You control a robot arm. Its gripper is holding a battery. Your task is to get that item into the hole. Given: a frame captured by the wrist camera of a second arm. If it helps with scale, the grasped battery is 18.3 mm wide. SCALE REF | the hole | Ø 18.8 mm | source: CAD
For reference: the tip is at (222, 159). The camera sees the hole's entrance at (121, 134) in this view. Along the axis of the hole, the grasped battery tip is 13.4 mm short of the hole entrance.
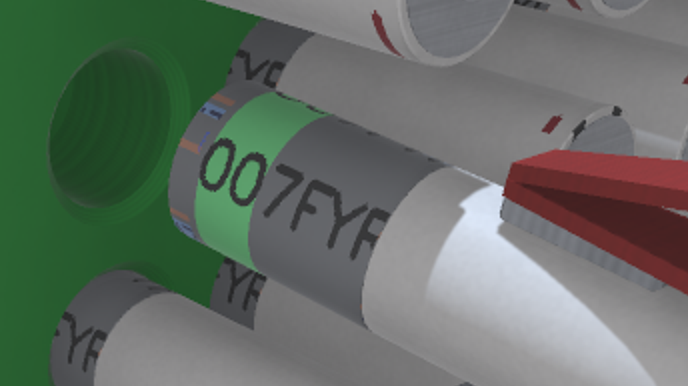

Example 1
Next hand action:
Swing the battery's tail end 3 degrees toward the top of the picture and 7 degrees to the near side, pivoting on its tip. Shift the battery 1.5 mm toward the bottom of the picture and 2.9 mm to the near side. Then push it straight in.

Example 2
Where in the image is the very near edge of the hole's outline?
(65, 112)

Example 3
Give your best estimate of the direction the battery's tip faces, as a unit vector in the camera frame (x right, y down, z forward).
[-0.71, -0.47, 0.53]

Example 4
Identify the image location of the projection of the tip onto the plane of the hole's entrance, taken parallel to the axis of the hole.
(142, 128)

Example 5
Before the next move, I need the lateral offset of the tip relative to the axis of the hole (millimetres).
3.3 mm
